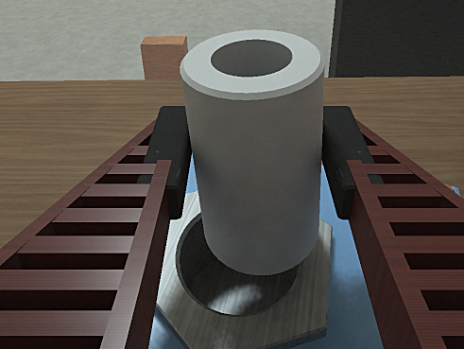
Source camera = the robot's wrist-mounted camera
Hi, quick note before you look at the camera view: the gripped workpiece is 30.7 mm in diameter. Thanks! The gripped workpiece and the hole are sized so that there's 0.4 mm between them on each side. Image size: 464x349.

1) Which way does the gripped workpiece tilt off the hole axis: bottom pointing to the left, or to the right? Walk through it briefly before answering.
Bottom at (260, 220)
30 mm back along its center line: (255, 130)
If it were straight, that would be at (261, 130)
The difference has a component of 6.3 px to the left
At about 4.27 px/mm, that's 6.3 / 4.27 = 1.5 mm
Its tail end leans asin(1.5 / 30) = 3° that way, so its bottom points to the right
So: Right
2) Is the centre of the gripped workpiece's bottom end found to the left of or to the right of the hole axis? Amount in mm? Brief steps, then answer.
Bottom at (260, 220), hole at (239, 249)
Gap along the axis ≈ 5.7 mm
Pushed straight in, it lands at (260, 235)
Its miss has a component of 21.5 px to the right
Scale that way ≈ 3.71 px/mm
Offset = 21.5 / 3.71 = 5.8 mm
So: 5.8 mm right
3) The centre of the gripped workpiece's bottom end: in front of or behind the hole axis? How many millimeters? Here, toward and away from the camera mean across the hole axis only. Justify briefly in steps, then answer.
Bottom at (260, 220), hole at (239, 249)
Gap along the axis ≈ 5.7 mm
Pushed straight in, it lands at (260, 235)
Its miss has a component of 15.0 px away from the viewer
Scale that way ≈ 3.29 px/mm
Offset = 15.0 / 3.29 = 4.6 mm
So: 4.6 mm behind
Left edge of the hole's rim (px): (180, 249)
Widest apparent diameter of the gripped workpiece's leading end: 115 px
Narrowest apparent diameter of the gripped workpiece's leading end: 96 px
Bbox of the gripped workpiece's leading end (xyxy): [203, 178, 318, 275]
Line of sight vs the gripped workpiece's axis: 40 degrees
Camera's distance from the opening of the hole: 11.5 cm
